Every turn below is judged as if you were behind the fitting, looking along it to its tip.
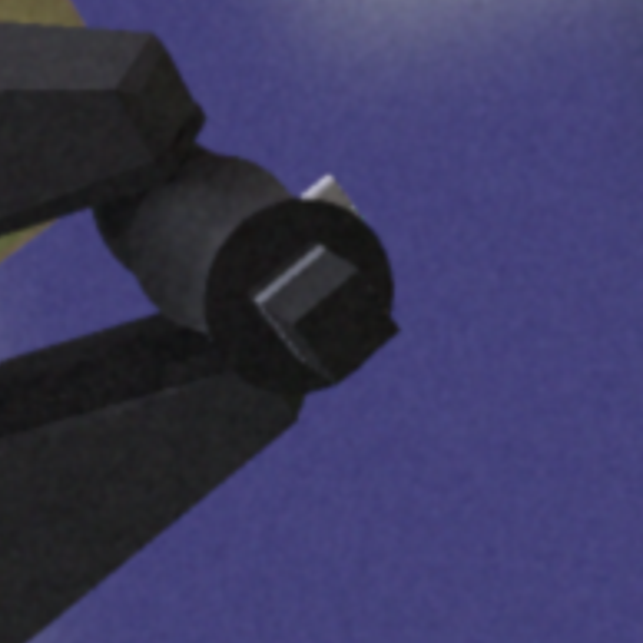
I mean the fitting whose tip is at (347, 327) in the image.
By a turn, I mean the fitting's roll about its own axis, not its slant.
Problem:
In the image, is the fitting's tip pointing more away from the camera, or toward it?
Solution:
Toward
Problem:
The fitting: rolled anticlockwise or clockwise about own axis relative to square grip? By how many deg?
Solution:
Clockwise, 8 deg
